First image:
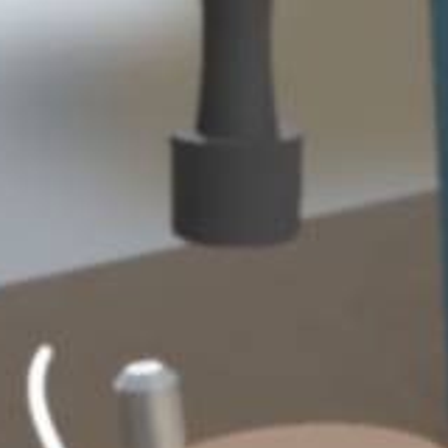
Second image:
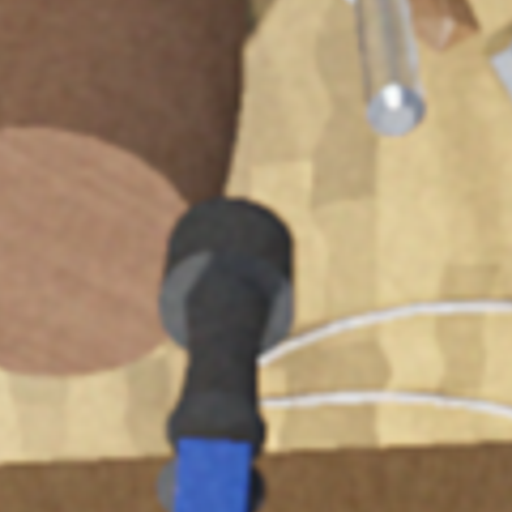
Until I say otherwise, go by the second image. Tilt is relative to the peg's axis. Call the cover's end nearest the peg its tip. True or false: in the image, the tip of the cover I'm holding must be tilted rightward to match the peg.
False
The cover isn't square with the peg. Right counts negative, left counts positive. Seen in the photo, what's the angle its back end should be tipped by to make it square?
-1.9°
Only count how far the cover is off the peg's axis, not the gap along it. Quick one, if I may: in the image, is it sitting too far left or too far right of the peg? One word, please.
left
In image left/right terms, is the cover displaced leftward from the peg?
Yes
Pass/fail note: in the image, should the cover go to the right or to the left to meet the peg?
To the right
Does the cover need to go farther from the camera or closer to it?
Closer to the camera, by 10.9 mm.
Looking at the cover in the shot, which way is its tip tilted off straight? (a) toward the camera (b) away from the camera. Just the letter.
b
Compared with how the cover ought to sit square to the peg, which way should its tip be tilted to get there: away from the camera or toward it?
Toward it
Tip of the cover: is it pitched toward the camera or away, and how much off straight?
Away, 7.3°
